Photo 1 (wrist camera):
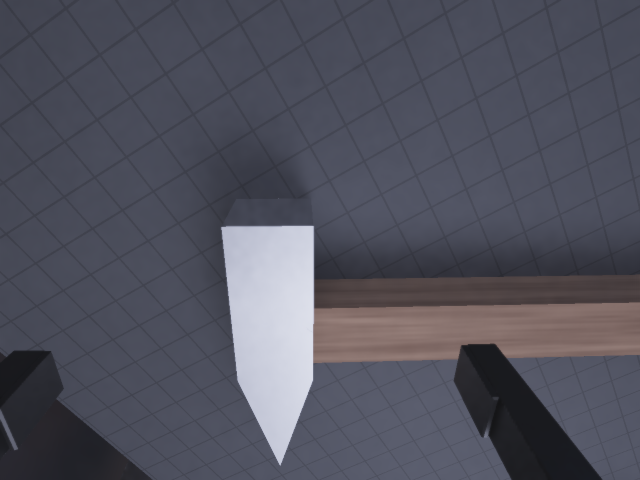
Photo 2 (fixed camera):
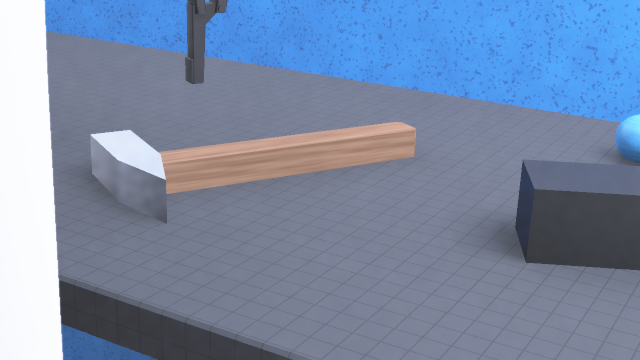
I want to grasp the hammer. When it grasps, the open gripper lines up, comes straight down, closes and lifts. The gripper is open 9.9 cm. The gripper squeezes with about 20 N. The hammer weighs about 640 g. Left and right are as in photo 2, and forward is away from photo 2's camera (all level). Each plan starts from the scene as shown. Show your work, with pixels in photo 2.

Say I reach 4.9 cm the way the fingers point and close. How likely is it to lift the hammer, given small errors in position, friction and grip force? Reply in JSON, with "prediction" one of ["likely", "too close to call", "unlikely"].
Open fingertips: (49, 166) and (189, 149)
Their height above the table: 1.7 cm
Way in: clear.
The fingers overlap it by 1.2 cm from their tips.
Width at the pads: 2.8 cm
Once gripped, the pads press on it head-on.
Weight: about 640 g
Center of mass: (150, 168), 2.6 cm horizontally from the middle of where it's gripped
The pads can hold that.
Answer: {"prediction": "likely"}

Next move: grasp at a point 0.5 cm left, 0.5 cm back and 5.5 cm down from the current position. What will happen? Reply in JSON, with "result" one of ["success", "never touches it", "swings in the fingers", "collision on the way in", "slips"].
Open fingertips: (40, 177) and (181, 158)
Their height above the table: 1.1 cm
Way in: clear.
The fingers overlap it by 1.8 cm from their tips.
Width at the pads: 2.9 cm
Once gripped, the pads press on it head-on.
Weight: about 640 g
Center of mass: (150, 168), 2.4 cm horizontally from the middle of where it's gripped
The pads can hold that.
Answer: {"result": "success"}
